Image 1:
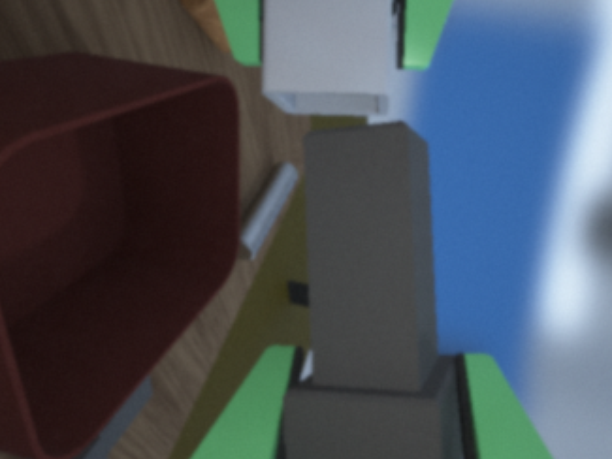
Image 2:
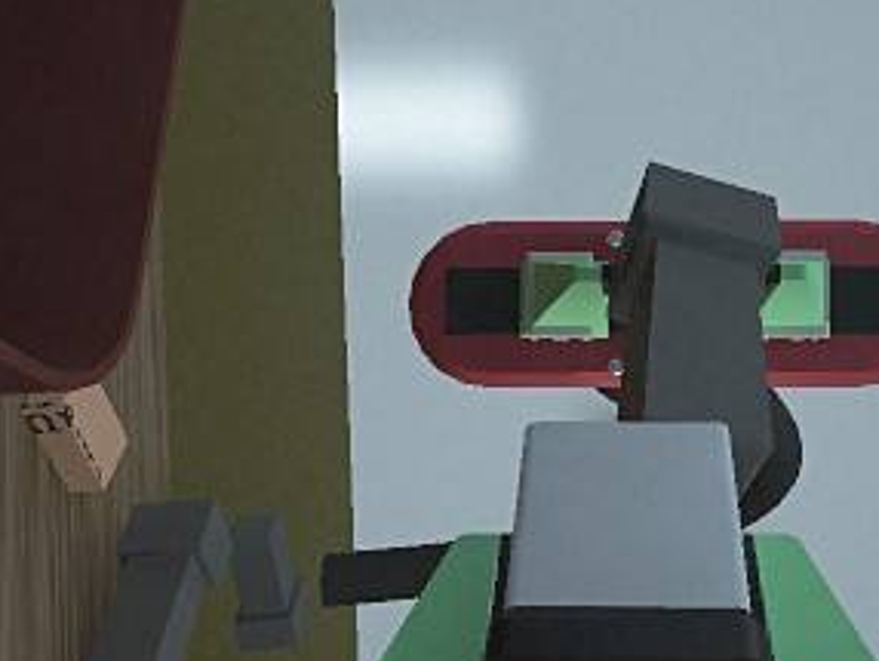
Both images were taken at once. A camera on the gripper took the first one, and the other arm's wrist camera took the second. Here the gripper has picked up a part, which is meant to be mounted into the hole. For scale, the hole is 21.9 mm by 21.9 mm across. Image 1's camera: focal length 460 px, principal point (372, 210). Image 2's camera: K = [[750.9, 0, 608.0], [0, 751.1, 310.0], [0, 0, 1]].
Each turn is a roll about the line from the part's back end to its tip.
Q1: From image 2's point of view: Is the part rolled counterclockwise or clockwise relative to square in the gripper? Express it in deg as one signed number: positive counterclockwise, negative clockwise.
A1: -16
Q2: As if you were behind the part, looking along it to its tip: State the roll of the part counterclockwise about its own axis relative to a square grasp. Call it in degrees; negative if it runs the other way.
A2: +16
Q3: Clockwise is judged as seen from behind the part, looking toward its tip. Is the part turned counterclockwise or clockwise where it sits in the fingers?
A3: Counterclockwise
